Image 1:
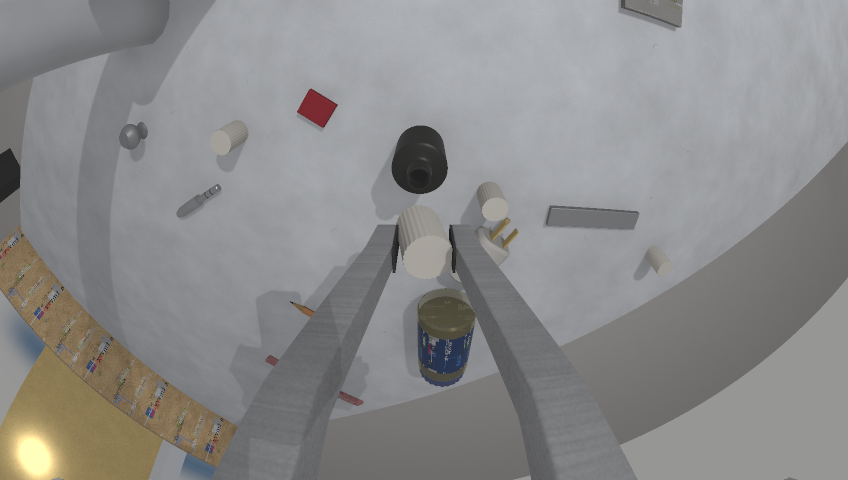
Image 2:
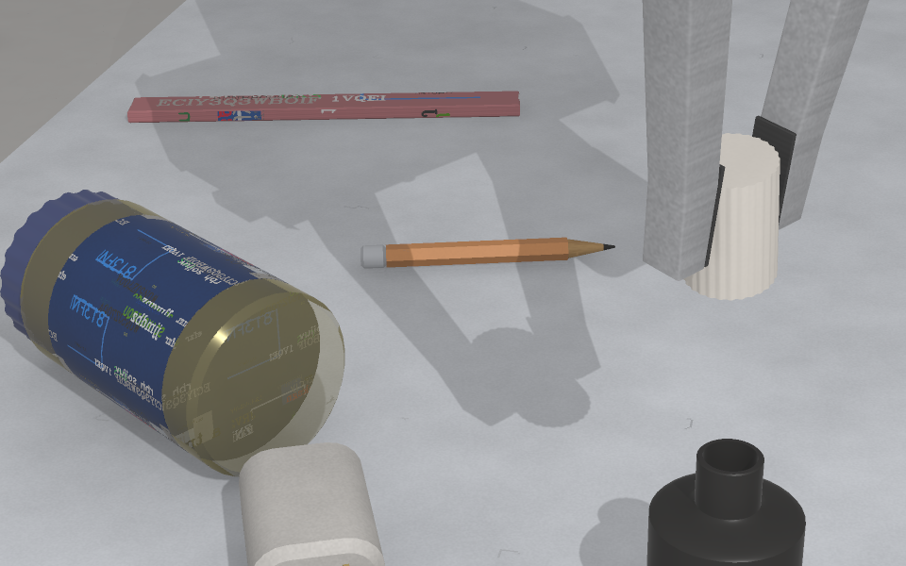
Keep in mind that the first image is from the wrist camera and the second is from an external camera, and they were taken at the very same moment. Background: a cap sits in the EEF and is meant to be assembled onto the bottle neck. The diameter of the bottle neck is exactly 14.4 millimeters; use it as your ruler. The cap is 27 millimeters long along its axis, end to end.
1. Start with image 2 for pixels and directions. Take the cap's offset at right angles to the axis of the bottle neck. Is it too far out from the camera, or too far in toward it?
Too far out from the camera, 2 mm.
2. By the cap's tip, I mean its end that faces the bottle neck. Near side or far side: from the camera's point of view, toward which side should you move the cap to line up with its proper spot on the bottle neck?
Near side
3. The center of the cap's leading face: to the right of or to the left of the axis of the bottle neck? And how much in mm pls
left, 3 mm
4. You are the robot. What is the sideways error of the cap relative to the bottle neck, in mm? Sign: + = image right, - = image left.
-3 mm
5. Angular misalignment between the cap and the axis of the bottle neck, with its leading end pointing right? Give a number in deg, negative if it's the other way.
3
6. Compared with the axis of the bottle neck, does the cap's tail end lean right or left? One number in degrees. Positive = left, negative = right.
3
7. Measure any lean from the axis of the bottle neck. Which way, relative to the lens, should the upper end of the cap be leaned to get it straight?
Away from the lens
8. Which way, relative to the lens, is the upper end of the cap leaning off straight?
Toward the lens
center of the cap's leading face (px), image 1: [417, 224]
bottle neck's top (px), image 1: [419, 179]
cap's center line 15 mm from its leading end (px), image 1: [423, 241]
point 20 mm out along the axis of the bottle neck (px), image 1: [418, 194]
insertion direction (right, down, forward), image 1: [0.00, -0.57, 0.82]
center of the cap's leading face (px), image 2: [729, 270]
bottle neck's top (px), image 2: [730, 456]
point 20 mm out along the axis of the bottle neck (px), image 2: [735, 376]
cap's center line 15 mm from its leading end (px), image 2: [729, 210]
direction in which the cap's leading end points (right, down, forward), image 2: [0.10, 0.79, 0.60]
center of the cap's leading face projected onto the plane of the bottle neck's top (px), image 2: [718, 450]
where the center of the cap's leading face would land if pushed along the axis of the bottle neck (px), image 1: [419, 184]
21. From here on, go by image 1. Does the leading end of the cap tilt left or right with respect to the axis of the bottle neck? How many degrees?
left, 10°
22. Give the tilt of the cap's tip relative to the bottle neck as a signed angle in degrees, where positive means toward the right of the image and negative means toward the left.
-10°
